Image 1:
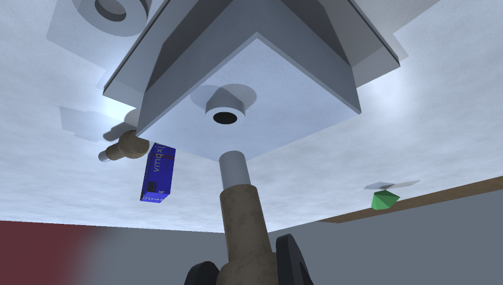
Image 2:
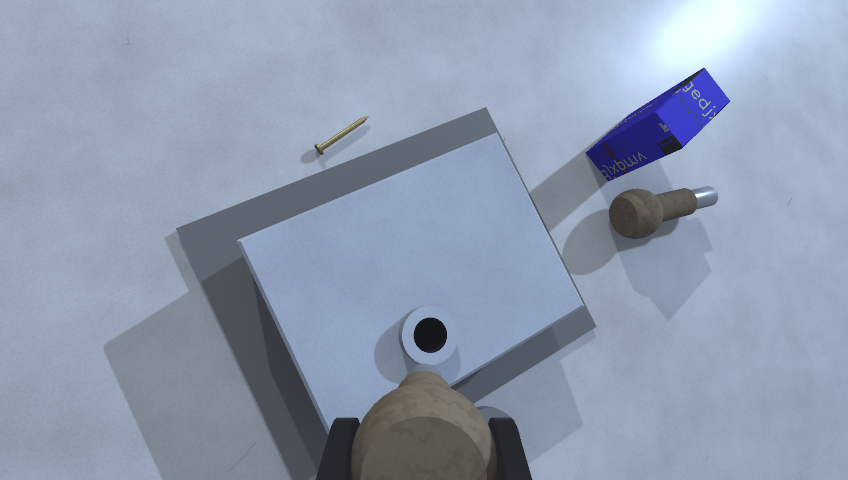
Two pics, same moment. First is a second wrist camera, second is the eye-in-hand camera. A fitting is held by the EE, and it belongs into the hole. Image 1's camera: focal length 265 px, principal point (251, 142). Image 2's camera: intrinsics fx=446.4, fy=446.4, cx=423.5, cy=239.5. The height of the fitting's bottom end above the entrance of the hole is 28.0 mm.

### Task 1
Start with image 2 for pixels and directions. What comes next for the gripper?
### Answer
Tilt the fitting's tail end 14° right and 7° up in the image, pivoting on its tip. Move the fitting 9.6 mm right and 11.9 mm up in the image. Then slide it straight in.
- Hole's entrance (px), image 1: (225, 118)
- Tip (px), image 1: (231, 158)
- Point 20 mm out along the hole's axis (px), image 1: (223, 154)
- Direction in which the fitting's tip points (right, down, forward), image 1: [-0.20, -0.78, 0.60]
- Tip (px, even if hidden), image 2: (423, 382)
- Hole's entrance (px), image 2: (430, 335)
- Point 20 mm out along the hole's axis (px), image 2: (447, 337)
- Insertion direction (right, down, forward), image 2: [-0.25, 0.16, 0.95]
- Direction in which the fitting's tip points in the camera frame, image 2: [0.00, 0.05, 1.00]
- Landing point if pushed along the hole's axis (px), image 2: (403, 371)
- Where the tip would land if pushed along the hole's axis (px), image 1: (233, 101)
